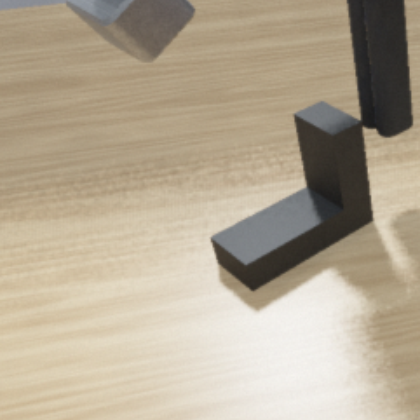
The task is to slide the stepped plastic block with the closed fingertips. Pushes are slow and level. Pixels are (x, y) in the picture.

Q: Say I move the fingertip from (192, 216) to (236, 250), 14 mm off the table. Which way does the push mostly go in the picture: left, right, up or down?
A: right

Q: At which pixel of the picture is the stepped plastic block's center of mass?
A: (309, 200)

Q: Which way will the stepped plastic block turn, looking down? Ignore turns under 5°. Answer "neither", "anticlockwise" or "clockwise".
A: anticlockwise
